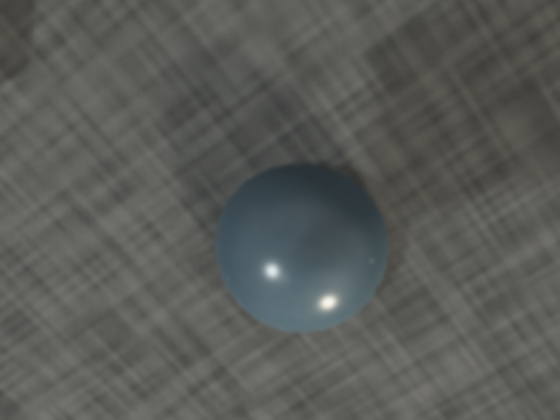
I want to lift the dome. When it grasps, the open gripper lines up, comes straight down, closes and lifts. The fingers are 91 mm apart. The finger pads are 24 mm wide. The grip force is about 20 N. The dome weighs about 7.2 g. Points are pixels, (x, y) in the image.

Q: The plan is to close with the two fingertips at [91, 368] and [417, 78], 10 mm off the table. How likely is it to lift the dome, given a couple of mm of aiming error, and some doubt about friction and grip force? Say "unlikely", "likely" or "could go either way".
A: could go either way
